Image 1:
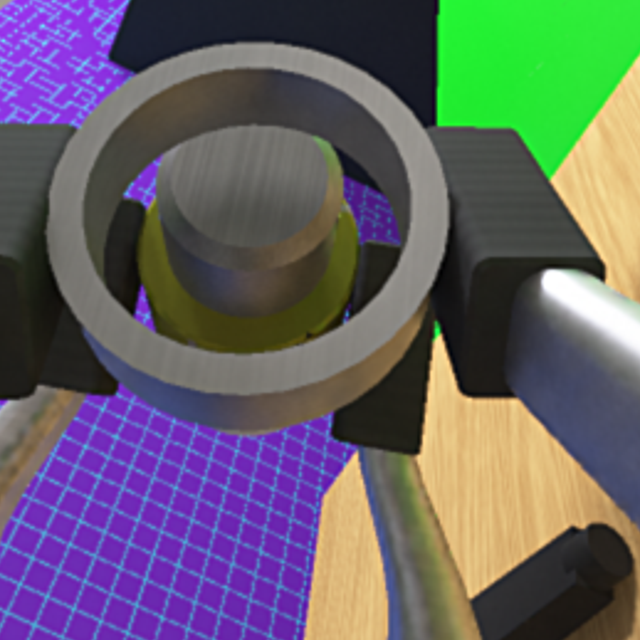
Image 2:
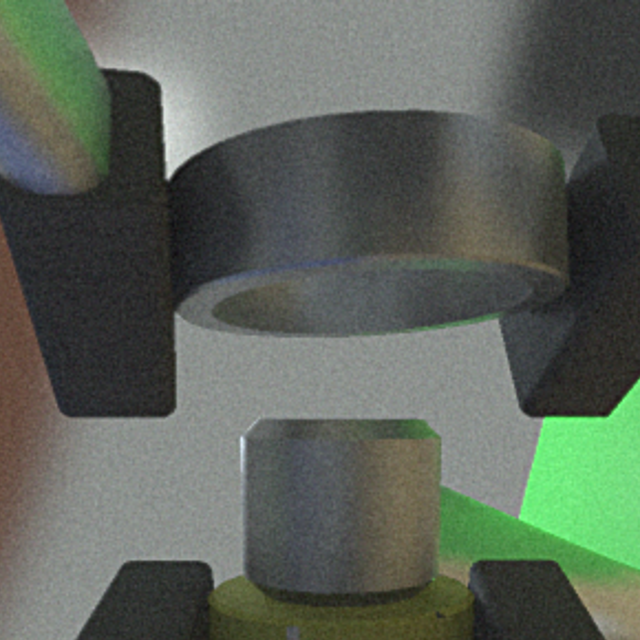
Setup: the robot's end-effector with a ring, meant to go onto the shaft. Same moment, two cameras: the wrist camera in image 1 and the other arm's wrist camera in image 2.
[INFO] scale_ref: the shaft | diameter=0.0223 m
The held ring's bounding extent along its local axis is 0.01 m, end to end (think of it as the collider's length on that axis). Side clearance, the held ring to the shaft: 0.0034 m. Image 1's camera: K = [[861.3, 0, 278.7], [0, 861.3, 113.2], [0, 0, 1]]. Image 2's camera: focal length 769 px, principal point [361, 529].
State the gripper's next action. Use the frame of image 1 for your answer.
Swing the ring's tail end 3° right and 3° toward the camera, pivoting on its leading end. Shift the ring 1.35 cm away from the camera. Then slide it straight on.

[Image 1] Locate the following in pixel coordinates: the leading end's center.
[252, 246]

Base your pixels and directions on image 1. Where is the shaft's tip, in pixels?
[249, 174]

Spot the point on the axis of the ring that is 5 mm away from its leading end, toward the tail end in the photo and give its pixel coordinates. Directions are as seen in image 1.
[249, 221]

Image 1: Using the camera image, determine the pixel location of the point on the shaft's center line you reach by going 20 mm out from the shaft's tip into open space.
[250, 75]

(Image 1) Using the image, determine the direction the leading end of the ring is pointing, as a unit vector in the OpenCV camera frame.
[0.02, 0.59, 0.81]

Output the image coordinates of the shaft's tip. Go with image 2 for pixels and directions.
[341, 418]

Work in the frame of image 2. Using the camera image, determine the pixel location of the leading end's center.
[370, 307]

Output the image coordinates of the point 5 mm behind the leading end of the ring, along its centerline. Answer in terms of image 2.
[367, 252]

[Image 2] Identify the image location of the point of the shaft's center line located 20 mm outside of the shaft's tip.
[340, 230]

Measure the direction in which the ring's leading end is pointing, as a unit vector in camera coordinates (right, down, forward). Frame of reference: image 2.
[0.06, 0.99, 0.10]

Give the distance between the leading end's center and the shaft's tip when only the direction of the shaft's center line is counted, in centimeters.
1.02 cm

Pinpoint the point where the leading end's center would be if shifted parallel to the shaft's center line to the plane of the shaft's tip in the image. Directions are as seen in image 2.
[370, 419]

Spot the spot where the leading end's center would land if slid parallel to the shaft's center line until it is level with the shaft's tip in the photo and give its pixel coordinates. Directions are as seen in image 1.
[251, 285]

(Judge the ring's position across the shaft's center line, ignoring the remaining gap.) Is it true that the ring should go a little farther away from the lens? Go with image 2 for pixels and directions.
Yes

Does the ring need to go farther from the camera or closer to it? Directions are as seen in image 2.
Farther from the camera, by 13.2 mm.
